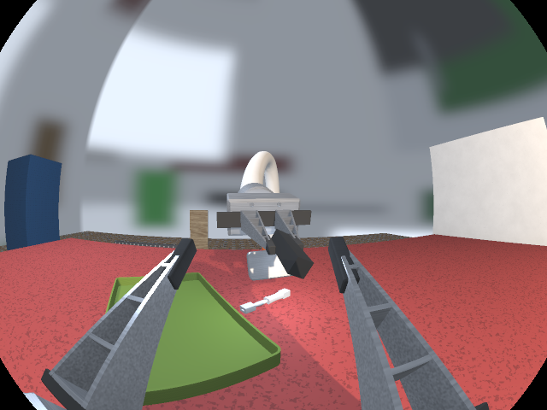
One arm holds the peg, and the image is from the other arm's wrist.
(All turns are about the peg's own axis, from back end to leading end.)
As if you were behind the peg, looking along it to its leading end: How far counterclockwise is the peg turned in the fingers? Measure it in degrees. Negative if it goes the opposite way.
27
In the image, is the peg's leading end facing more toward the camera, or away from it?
toward
